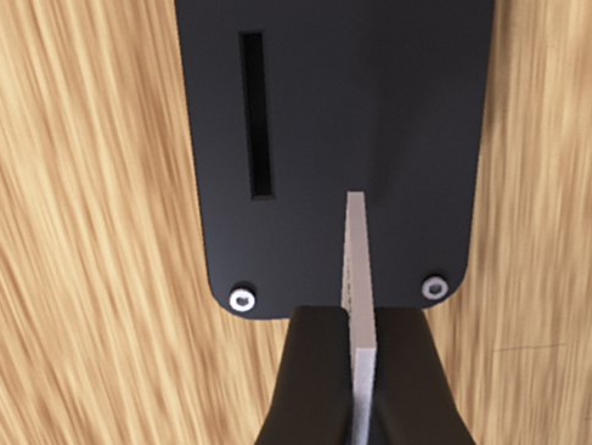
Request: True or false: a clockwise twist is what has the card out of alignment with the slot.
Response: True

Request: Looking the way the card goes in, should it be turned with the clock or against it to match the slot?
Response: Against it

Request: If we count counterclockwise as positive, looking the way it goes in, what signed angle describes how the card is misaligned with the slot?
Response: -2.4°

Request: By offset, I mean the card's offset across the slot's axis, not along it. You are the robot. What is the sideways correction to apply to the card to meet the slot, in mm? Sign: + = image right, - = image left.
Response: -10.4 mm

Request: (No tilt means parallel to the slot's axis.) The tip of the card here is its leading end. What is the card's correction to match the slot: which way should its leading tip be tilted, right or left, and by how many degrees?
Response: Left, 4.5 degrees

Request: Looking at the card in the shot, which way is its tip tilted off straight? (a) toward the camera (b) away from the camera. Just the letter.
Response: a

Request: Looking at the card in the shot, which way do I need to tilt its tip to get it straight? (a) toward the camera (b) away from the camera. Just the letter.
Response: b

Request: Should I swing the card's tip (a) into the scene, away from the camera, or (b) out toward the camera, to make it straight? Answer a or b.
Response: a

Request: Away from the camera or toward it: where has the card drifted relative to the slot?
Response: Away from it

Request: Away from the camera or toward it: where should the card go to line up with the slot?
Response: Toward it
